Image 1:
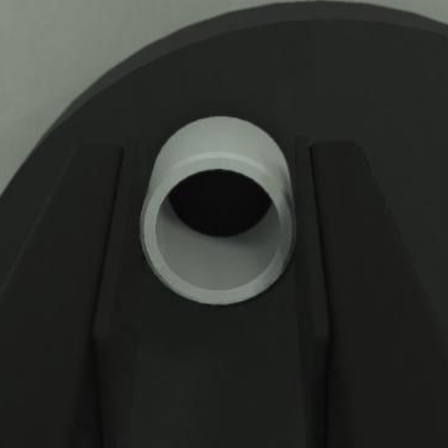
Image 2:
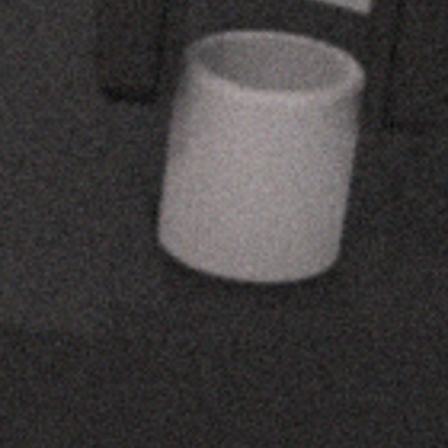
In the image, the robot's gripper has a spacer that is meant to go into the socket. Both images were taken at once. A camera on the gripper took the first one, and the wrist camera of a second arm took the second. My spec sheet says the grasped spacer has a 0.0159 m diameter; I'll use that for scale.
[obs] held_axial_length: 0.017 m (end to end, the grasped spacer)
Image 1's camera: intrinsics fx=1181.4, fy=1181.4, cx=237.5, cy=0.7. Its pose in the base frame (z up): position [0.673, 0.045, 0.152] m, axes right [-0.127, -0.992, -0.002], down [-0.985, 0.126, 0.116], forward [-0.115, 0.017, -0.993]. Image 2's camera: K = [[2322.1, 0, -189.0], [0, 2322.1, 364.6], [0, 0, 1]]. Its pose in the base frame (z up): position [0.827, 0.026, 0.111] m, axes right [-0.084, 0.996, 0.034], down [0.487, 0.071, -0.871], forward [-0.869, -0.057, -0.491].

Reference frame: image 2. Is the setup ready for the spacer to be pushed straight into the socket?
No. Shift the spacer 6.2 mm away from the camera. Then slide it straight in.
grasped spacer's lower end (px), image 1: [220, 184]
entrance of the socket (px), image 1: [222, 232]
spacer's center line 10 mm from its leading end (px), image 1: [219, 209]
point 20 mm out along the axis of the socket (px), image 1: [219, 294]
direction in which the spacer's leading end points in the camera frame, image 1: [0.00, -0.12, 0.99]
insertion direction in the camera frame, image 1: [0.00, -0.12, 0.99]
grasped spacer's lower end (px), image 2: [247, 240]
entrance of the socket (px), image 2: [247, 225]
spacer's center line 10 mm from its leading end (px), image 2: [262, 138]
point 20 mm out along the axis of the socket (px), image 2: [276, 21]
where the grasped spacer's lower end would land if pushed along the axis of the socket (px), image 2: [245, 255]
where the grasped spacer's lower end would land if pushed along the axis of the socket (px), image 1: [221, 181]

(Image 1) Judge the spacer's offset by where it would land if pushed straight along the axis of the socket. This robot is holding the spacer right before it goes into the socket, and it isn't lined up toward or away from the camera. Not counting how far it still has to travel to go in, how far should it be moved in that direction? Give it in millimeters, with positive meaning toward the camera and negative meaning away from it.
-6.2 mm

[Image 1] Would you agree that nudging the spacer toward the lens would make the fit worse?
Yes
